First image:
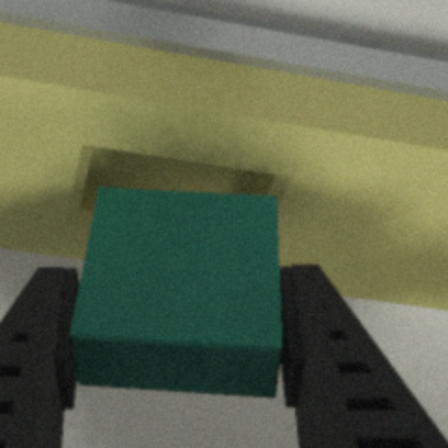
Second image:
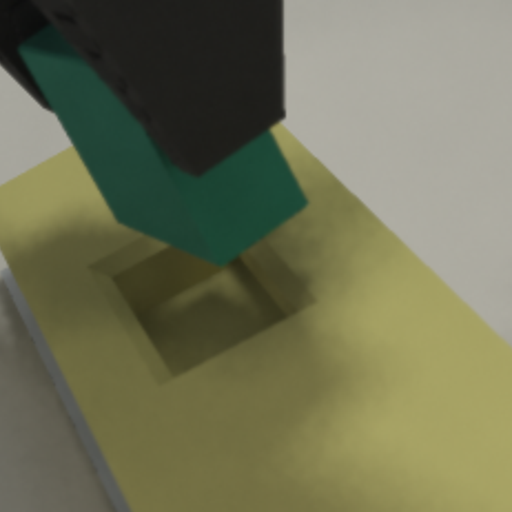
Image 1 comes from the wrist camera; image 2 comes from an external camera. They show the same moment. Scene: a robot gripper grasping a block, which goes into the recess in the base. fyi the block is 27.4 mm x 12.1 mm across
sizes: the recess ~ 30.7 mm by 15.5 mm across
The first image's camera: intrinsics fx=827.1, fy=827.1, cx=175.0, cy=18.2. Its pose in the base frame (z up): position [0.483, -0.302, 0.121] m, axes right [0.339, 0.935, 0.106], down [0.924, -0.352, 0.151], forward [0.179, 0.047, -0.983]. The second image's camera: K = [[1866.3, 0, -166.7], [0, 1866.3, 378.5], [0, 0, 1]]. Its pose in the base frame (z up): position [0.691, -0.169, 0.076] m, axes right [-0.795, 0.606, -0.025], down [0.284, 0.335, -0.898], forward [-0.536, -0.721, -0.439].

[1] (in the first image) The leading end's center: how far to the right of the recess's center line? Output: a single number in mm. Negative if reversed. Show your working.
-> Leading end at [187, 215], recess at [175, 201]
Gap along the axis ≈ 7.1 mm
Pushed straight in, it lands at [186, 182]
Its miss has a component of 11.4 px to the right
Scale that way ≈ 6.01 px/mm
Offset = 11.4 / 6.01 = 1.9 mm
=> 1.9
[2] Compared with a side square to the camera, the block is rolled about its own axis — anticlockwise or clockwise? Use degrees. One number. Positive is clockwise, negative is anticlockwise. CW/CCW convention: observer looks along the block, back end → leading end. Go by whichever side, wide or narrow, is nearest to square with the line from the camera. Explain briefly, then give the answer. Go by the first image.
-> Across its leading end, its midline runs from [101, 211] to [274, 220]
Square to the camera, that would run from [101, 208] to [274, 223]
So it's rolled about 3° anticlockwise
=> -3
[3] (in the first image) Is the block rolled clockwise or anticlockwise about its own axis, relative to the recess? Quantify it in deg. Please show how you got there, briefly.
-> Across its leading end, its midline runs from [101, 211] to [274, 220]
Matched to the recess, that would run from [102, 197] to [271, 233]
So it's rolled about 13° anticlockwise
=> Anticlockwise, 13°
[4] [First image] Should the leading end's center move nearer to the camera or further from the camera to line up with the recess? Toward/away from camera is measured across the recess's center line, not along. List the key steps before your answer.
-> The first image: leading end at [187, 215], recess at [175, 201]
The second image: leading end at [209, 216], recess at [193, 282]
Let g be the gap along the axis, d the offset away from the first image's camera, and s the offset to the right in the first image
s ≈ 1.9 mm
In the first image it looks 2.2 mm out along the axis: 0.74 g + 0.67 d - 0.01 s = 2.2
In the second image it looks 5.0 mm across the axis (right is positive): -0.95 d + 0.3 s = 5.0
Solving: g = 7.2 mm, d = -4.7 mm
=> Further
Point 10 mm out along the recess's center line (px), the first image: [175, 249]
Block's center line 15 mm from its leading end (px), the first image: [180, 297]
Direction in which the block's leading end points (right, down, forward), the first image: [0.07, -0.60, 0.80]
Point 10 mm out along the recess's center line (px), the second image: [159, 214]
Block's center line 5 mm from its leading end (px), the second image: [189, 180]
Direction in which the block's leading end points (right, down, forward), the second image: [0.52, 0.78, 0.36]
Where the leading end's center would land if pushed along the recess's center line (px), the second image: [233, 265]
